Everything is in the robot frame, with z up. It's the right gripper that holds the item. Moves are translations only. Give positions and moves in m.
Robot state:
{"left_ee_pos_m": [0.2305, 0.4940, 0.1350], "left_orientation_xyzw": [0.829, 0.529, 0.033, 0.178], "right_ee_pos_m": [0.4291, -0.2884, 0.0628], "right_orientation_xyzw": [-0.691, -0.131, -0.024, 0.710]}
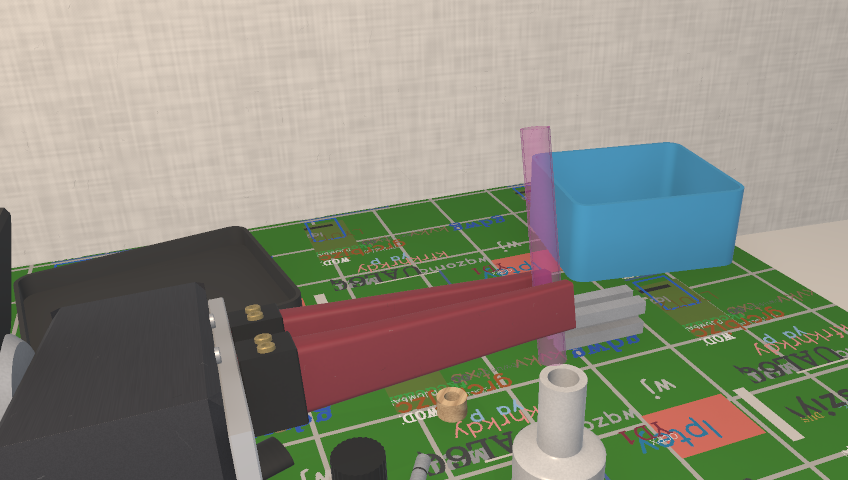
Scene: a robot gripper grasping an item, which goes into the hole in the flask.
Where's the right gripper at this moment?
[0.4291, -0.2884, 0.0628]
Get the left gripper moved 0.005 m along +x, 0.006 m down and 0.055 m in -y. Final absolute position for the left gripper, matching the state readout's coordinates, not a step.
[0.2355, 0.4390, 0.1290]
